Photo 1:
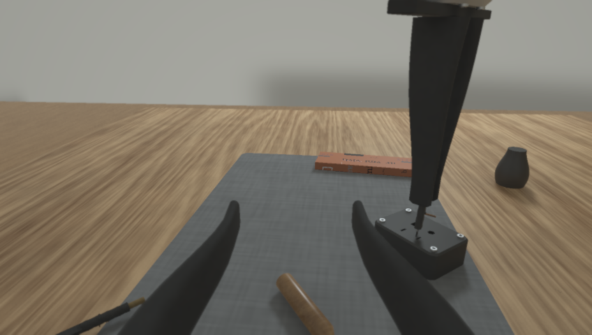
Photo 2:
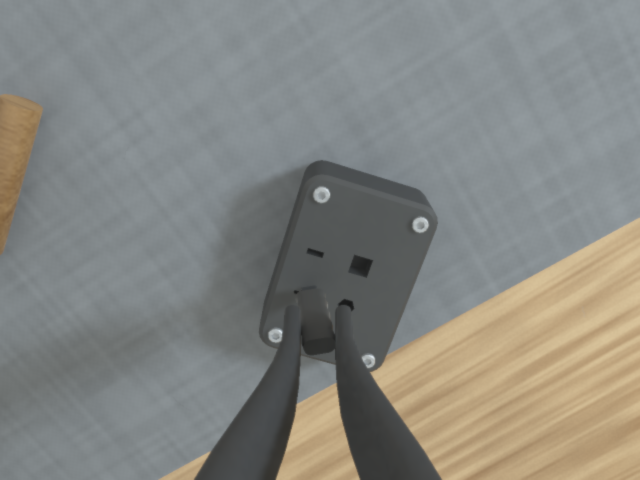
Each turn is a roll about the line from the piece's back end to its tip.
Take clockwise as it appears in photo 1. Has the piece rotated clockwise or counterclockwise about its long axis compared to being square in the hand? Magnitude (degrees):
Counterclockwise, 7.8°

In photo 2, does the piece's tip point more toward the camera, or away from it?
Away

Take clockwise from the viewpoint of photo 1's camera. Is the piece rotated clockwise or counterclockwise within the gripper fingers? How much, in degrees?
Counterclockwise, 7.8°

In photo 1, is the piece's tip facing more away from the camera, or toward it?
Away
